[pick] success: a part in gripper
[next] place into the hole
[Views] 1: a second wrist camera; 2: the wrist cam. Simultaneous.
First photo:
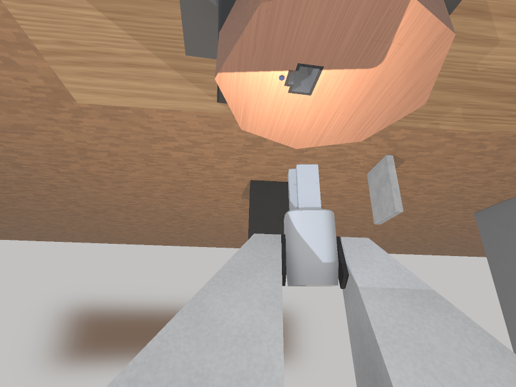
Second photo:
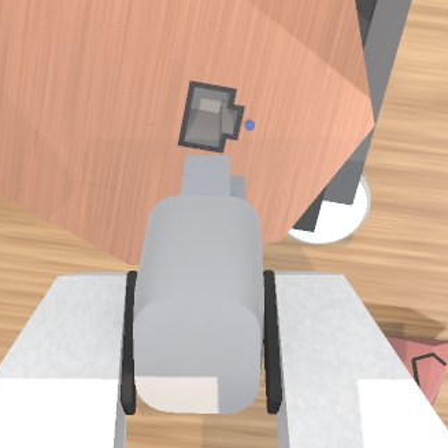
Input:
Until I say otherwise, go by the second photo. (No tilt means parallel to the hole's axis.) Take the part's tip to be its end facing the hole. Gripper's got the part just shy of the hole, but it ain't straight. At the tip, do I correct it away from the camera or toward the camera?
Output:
Toward
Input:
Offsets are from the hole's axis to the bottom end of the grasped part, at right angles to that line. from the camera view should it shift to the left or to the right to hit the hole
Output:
to the left
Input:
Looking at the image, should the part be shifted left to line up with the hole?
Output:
Yes
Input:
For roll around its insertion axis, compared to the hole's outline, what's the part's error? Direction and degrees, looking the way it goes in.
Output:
Counterclockwise 10.5°
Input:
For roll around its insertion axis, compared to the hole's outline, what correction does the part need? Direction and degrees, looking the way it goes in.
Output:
Clockwise 10.5°
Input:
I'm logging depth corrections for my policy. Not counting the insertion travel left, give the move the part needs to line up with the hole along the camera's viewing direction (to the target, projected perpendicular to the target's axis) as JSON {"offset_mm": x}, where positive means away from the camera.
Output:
{"offset_mm": 5}
